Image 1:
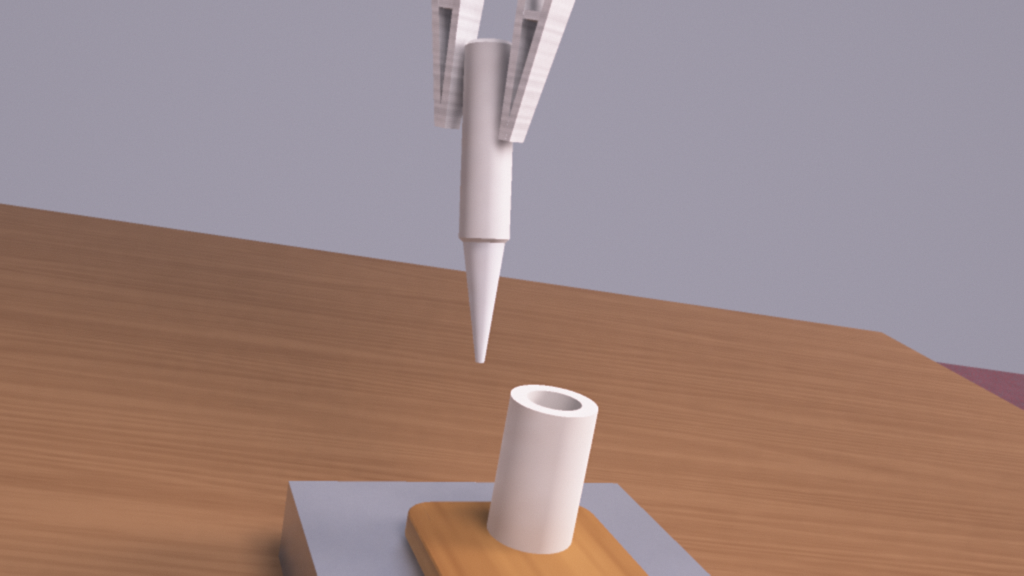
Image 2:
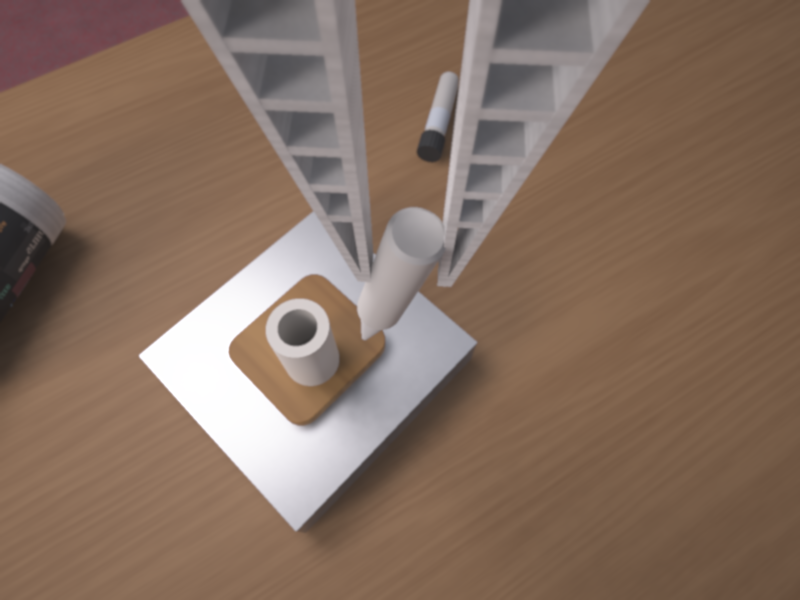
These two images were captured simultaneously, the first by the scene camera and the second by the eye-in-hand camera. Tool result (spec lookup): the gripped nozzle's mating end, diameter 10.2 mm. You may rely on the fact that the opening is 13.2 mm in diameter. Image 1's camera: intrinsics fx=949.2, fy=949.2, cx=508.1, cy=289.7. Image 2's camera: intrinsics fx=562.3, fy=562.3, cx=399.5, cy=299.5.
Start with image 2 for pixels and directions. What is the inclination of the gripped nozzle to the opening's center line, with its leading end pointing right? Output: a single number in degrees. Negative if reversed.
-9
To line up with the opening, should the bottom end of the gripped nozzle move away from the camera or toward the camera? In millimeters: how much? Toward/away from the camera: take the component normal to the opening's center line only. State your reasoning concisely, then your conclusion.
Image 2: leading end at [365, 336], opening at [297, 327]
Image 1: leading end at [479, 362], opening at [554, 400]
Let g be the gap along the axis, d the offset away from image 2's camera, and s the offset to the right in image 2
s ≈ 19.8 mm
In image 2 it looks -11.7 mm out along the axis: 0.4 g + 0.91 d - 0.12 s = -11.7
In image 1 it looks 5.6 mm out along the axis: 0.95 g - 0.31 d = 5.6
Solving: g = 2.2 mm, d = -11.2 mm
Answer: Away, 11.2 mm
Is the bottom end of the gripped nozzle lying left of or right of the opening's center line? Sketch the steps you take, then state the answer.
Leading end at [365, 336], opening at [297, 327]
Gap along the axis ≈ 2.2 mm
Pushed straight in, it lands at [365, 339]
Its miss has a component of 61.2 px right
Scale that way ≈ 3.09 px/mm
Offset = 61.2 / 3.09 = 19.8 mm
Answer: Right
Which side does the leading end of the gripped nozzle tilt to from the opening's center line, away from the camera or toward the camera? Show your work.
Leading end at [365, 336]
50 mm back along its center line: [392, 283]
If it were straight, that would be at [353, 264]
The difference has a component of 27.4 px toward the camera
At about 3.75 px/mm, that's 27.4 / 3.75 = 7.3 mm
Its rear end leans asin(7.3 / 50) = 8° that way, so its leading end points away from the camera
Answer: Away
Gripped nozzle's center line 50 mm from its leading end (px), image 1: [486, 157]
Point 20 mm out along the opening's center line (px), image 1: [570, 318]
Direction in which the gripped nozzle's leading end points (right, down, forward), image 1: [-0.03, 1.00, 0.05]
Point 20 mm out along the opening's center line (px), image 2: [286, 302]
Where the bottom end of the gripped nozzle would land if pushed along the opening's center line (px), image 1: [478, 370]
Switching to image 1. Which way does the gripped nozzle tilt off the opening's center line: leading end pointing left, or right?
Right
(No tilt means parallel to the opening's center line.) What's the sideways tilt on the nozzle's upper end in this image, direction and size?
Left, 8°
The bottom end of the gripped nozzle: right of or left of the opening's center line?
Left
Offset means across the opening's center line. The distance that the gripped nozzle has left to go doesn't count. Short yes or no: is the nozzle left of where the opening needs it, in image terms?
Yes
